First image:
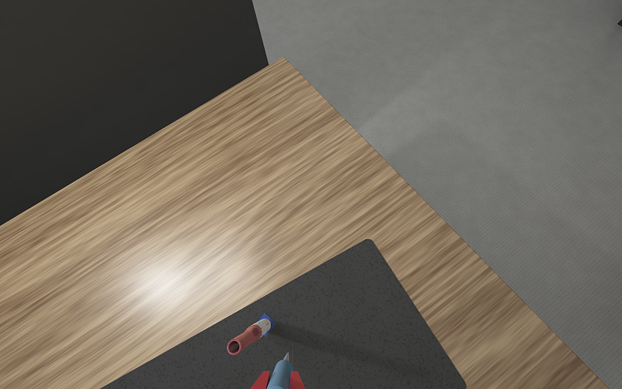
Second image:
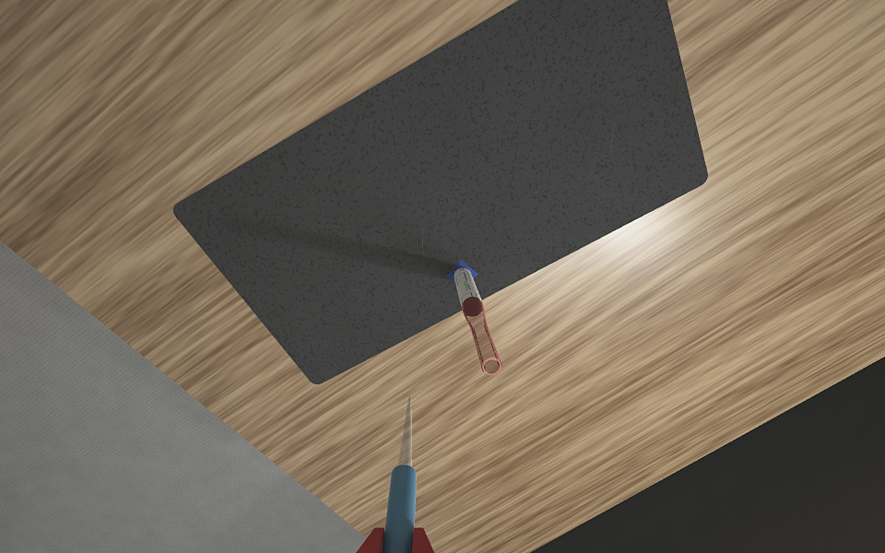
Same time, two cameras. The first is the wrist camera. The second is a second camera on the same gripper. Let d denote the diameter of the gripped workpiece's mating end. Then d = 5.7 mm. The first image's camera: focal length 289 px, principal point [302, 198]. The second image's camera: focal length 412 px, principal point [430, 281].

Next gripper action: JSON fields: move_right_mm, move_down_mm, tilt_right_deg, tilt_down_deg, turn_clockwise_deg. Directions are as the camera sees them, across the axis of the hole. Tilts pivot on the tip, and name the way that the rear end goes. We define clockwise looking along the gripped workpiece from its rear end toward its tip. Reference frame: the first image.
{"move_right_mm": -42.8, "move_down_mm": 0.6, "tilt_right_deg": -1, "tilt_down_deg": 1, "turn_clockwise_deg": 0}
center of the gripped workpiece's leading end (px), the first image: [288, 353]
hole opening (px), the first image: [234, 347]
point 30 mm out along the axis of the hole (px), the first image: [222, 355]
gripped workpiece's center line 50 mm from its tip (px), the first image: [283, 370]
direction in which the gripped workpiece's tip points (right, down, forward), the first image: [0.00, 0.33, 0.94]
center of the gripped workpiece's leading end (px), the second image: [410, 397]
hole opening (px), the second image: [491, 366]
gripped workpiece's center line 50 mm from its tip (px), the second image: [403, 481]
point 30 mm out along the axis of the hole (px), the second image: [502, 399]
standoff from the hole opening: 26.3 mm
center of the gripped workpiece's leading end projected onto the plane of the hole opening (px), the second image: [411, 368]
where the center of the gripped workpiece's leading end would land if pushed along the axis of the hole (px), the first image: [290, 346]
